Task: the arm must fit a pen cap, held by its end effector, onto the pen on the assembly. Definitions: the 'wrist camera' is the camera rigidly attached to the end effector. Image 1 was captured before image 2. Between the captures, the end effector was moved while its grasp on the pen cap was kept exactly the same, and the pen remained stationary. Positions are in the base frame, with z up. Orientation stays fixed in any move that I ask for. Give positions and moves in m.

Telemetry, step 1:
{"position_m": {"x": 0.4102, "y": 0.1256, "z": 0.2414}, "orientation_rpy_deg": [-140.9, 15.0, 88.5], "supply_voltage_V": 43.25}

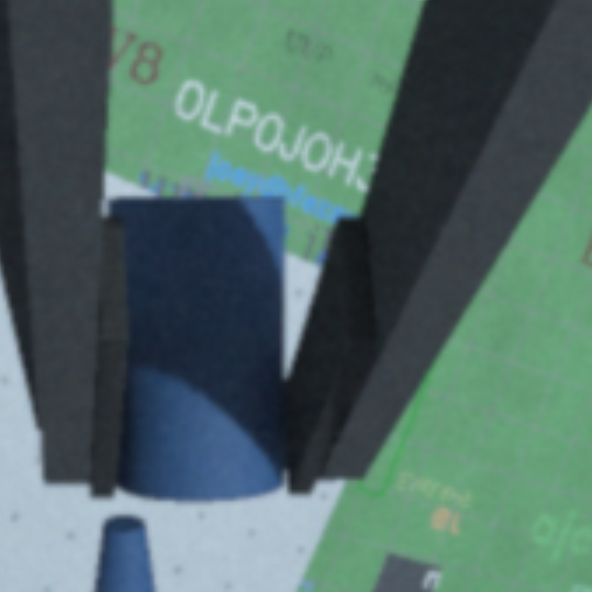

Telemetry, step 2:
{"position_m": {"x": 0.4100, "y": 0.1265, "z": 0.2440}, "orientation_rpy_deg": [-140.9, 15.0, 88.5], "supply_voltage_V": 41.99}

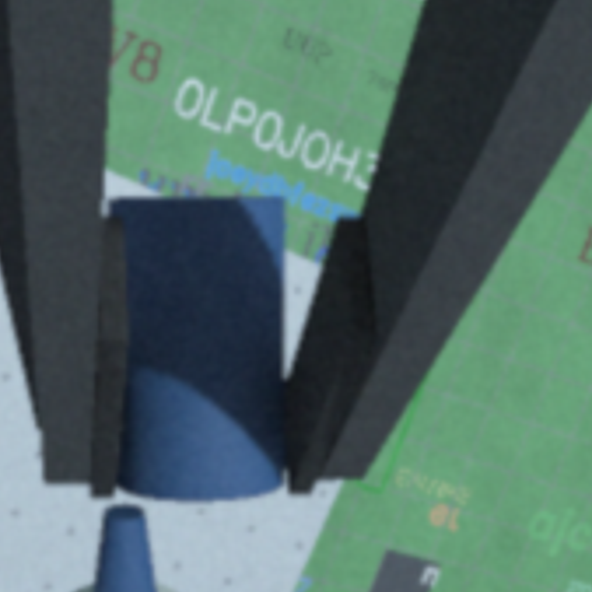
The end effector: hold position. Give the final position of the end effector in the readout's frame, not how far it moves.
{"x": 0.4100, "y": 0.1265, "z": 0.2440}
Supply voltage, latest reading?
41.99 V
